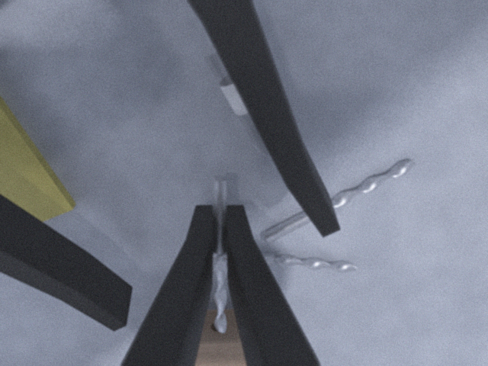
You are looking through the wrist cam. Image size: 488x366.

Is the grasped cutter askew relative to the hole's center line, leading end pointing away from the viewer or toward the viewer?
Toward

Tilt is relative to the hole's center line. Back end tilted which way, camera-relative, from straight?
Away from the camera.

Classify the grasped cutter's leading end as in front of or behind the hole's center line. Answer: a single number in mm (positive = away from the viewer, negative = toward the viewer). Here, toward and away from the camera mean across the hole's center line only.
-4.2

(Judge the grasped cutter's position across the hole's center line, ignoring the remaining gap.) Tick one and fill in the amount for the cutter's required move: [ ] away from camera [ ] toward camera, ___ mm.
Away from camera, 4.2 mm

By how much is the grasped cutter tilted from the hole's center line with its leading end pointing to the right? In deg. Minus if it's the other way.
-2

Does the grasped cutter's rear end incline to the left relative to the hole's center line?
No
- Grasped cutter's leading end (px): (220, 329)
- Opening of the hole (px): (217, 326)
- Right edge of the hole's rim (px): (223, 325)
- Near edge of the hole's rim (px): (217, 331)
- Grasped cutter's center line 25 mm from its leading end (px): (220, 276)
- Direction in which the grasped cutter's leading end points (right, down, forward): [-0.02, 0.92, 0.38]
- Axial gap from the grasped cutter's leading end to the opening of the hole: 2.5 mm
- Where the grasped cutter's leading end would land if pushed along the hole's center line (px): (220, 334)
